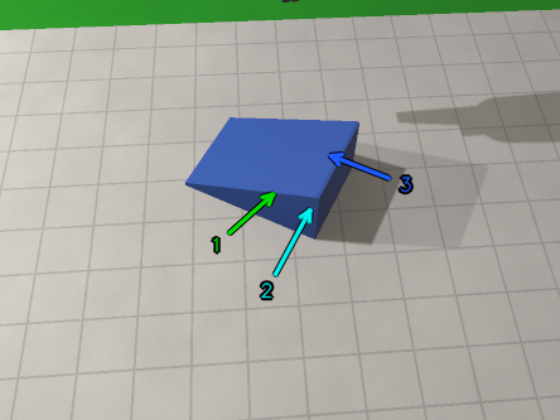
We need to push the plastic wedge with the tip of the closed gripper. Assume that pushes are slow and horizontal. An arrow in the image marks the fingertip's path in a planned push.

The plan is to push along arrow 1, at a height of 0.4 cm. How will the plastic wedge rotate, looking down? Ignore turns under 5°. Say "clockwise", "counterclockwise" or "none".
none
